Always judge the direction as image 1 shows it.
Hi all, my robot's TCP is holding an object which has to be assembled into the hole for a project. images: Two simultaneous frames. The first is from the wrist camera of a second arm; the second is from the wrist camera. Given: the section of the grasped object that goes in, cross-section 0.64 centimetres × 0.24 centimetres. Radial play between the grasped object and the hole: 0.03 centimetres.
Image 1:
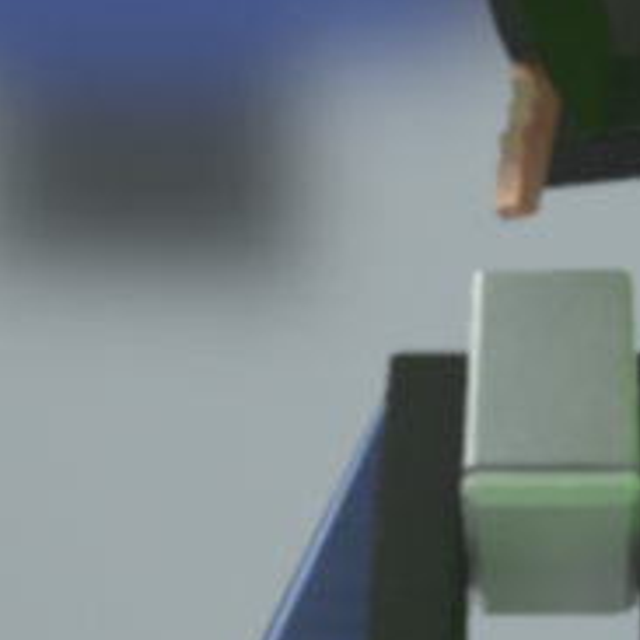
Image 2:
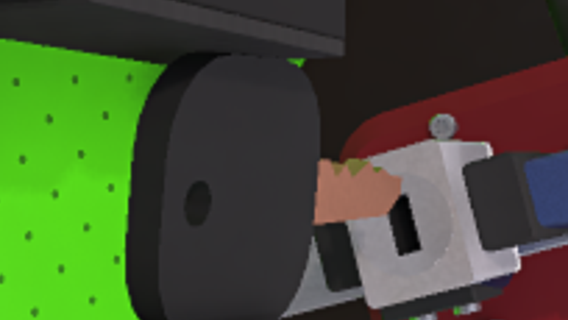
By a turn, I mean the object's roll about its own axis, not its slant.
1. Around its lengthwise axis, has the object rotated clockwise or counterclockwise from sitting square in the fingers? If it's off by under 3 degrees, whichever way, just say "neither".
Counterclockwise
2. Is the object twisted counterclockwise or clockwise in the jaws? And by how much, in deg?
8 degrees counterclockwise
